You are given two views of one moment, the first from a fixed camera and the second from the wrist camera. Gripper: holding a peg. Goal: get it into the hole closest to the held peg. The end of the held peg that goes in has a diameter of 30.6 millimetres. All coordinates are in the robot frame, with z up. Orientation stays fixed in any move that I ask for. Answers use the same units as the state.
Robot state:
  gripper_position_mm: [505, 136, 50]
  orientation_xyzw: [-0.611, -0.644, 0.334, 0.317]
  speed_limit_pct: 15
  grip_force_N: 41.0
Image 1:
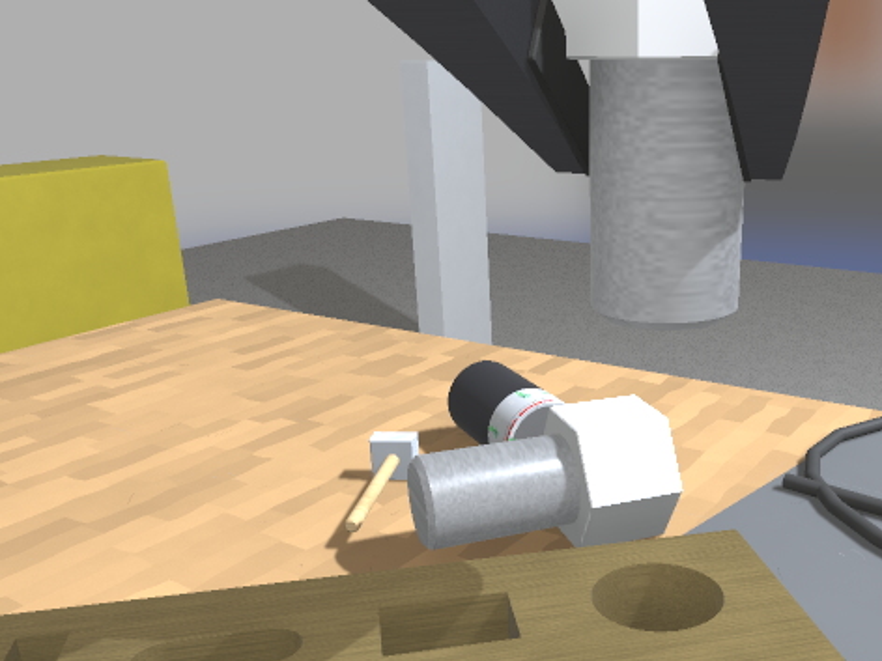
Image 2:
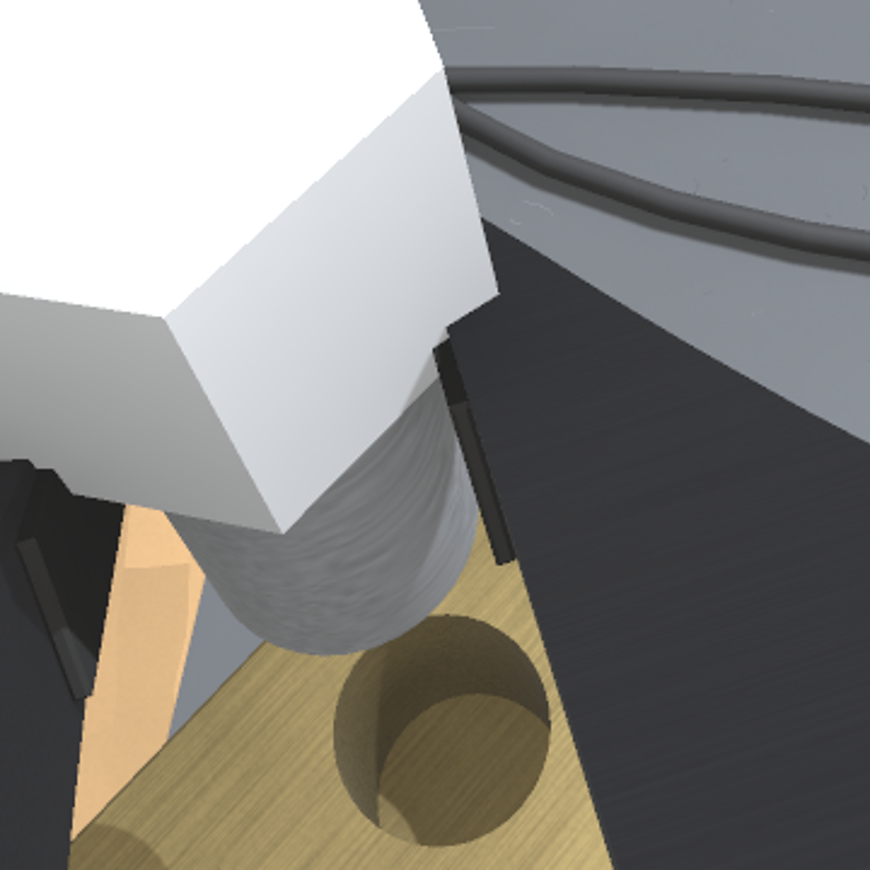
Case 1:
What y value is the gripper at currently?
136
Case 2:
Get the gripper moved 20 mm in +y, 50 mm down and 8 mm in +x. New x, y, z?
[513, 156, 0]
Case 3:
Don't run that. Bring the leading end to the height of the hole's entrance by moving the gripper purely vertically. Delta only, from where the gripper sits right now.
[0, 0, -68]
